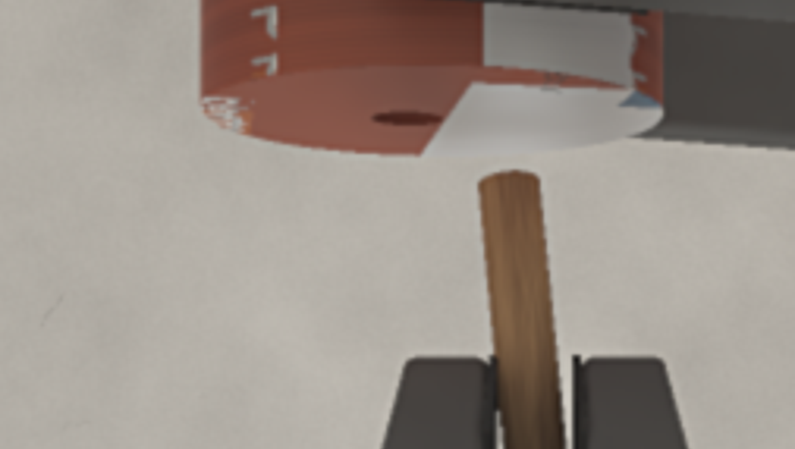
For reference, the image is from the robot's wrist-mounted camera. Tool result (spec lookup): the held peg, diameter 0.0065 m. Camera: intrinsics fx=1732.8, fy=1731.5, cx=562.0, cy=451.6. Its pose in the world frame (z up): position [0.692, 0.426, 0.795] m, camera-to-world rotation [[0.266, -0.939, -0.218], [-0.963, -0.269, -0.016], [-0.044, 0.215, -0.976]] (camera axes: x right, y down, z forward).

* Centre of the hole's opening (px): [407, 118]
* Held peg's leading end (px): [508, 182]
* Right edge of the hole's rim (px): [443, 119]
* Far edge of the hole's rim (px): [408, 125]
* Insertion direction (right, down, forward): [0.00, -1.00, 0.00]
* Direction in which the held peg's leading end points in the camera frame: [-0.10, -0.97, 0.23]
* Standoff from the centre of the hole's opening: 6.9 mm
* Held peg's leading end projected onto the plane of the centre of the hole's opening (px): [508, 116]
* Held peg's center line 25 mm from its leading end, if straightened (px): [509, 421]
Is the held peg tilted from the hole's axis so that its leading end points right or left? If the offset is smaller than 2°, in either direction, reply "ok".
Left
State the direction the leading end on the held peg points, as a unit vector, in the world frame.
[0.83, 0.35, -0.43]
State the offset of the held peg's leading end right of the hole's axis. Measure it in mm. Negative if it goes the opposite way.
10.6
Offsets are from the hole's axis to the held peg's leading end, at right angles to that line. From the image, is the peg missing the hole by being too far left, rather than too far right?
No
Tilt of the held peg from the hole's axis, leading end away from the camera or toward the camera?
Away
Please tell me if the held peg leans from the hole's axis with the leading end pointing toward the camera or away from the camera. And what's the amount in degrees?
Away, 14°
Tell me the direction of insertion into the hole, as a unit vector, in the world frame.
[0.94, 0.27, -0.22]
